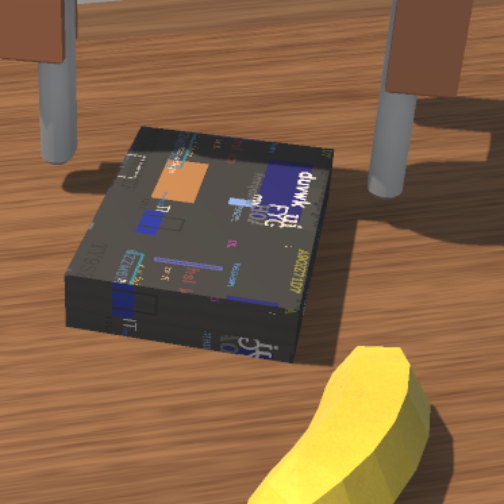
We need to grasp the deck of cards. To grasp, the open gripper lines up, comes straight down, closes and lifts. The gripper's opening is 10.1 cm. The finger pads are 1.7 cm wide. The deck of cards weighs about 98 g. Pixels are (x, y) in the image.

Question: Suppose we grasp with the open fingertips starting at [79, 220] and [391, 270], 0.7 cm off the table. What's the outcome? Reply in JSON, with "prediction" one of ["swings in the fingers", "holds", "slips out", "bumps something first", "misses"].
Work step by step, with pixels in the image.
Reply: Way in: clear.
The fingers overlap it by 1.2 cm from their tips.
Width at the pads: 6.7 cm
Once gripped, the pads press on it head-on.
Weight: about 98 g
Center of mass: [208, 232], 0.1 cm horizontally from the middle of where it's gripped
The pads can hold that.
Answer: {"prediction": "holds"}
